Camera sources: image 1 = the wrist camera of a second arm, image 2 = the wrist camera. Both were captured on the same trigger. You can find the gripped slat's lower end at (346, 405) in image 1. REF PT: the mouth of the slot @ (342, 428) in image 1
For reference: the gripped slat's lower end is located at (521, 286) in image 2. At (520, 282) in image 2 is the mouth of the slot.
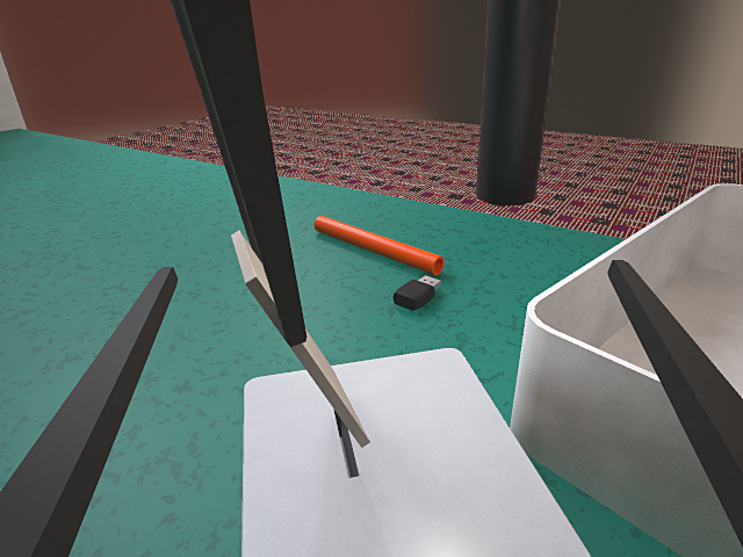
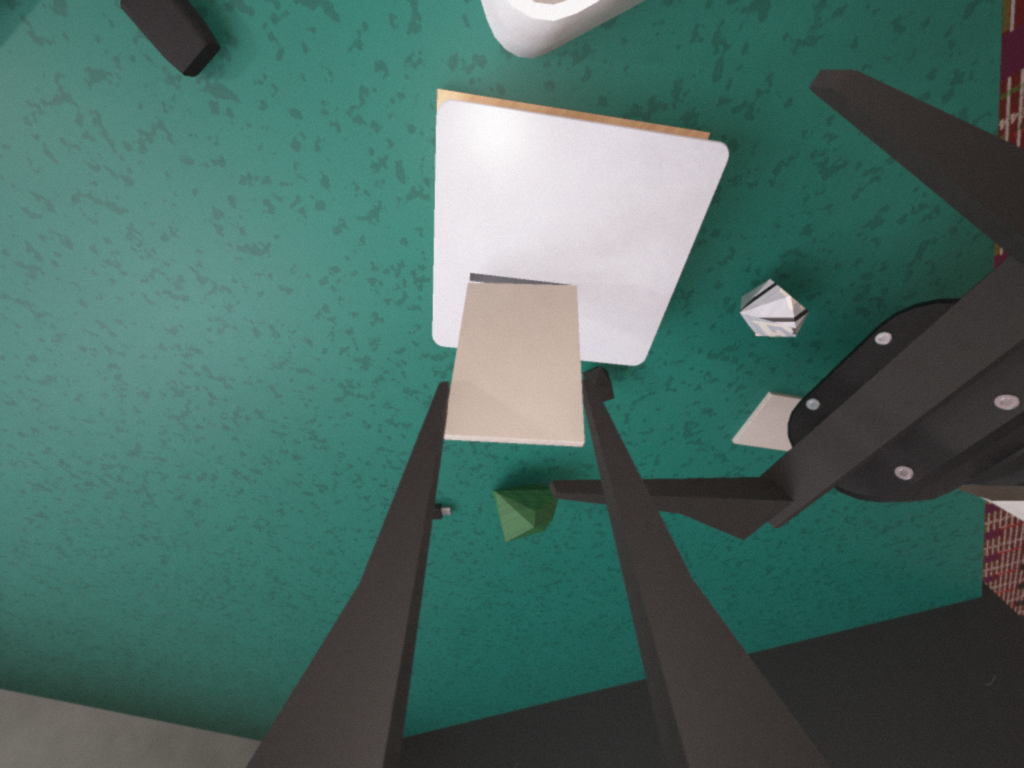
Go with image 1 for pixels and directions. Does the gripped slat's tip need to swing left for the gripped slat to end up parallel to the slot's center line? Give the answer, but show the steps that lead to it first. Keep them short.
Tip at (346, 405)
50 mm back along its center line: (268, 291)
If it were straight, that would be at (338, 272)
The difference has a component of 71.5 px left
At about 3.53 px/mm, that's 71.5 / 3.53 = 20.3 mm
Its tail end leans asin(20.3 / 50) = 24° that way, so its tip points right
Final answer: Yes
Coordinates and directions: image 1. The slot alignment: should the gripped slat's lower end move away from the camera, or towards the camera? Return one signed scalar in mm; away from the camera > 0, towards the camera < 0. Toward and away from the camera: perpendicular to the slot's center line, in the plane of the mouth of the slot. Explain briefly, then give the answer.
Image 1: tip at (346, 405), slot at (342, 428)
Image 2: tip at (521, 286), slot at (520, 282)
Let g be the gap along the axis, d the offset away from image 1's camera, and s the offset to the right in image 1
s ≈ 1.7 mm
In image 1 it looks 7.2 mm out along the axis: 0.71 g + 0.7 d = 7.2
In image 2 it looks 0.1 mm across the axis (right is positive): -0.9 d + 0.43 s = 0.1
Solving: g = 9.4 mm, d = 0.7 mm
Final answer: -0.7
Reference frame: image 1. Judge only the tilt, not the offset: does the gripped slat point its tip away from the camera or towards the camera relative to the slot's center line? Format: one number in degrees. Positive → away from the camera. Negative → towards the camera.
1
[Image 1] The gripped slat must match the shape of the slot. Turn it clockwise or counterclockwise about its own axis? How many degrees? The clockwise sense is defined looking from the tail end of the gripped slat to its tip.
8 deg clockwise
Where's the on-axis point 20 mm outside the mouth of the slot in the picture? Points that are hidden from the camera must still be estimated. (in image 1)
(339, 382)
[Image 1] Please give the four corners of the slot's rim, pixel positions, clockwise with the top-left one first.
(329, 389), (338, 388), (359, 476), (348, 478)
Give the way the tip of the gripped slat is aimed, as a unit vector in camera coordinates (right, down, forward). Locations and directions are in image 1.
[0.42, 0.77, 0.47]
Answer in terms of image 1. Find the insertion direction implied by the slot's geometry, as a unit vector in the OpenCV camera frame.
[0.02, 0.88, 0.47]
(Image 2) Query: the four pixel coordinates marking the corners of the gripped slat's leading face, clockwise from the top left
(467, 282), (576, 285), (575, 291), (468, 288)
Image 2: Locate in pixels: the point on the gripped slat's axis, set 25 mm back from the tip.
(518, 338)
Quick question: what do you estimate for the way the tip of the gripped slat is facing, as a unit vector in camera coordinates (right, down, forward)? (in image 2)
[0.07, -0.86, 0.51]
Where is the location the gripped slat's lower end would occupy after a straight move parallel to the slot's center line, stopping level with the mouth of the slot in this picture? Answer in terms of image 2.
(520, 278)
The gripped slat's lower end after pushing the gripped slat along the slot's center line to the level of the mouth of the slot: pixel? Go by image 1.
(347, 426)
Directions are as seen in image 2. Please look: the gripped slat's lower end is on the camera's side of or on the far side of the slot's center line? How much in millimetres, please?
1.9 mm to the camera's side
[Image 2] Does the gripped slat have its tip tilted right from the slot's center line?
Yes
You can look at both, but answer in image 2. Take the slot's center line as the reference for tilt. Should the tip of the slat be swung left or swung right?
It should be swung left.
